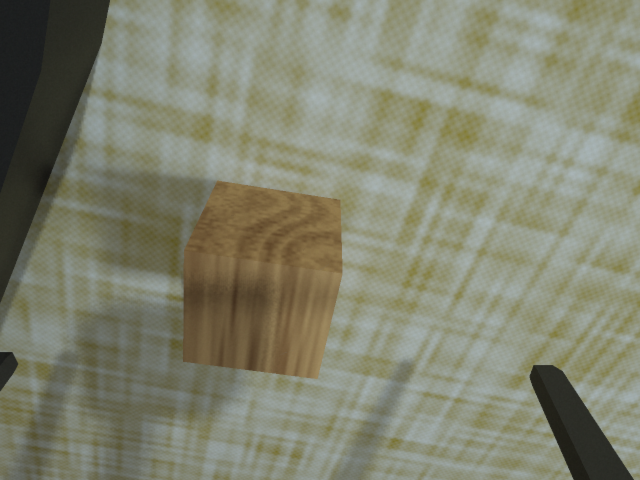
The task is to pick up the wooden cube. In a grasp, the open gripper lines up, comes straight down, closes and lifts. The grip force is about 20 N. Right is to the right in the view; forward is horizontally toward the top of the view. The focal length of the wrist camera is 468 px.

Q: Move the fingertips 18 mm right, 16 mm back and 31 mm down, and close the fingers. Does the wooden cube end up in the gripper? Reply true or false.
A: false

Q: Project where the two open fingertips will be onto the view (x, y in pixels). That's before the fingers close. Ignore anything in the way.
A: (171, 313) and (544, 322)
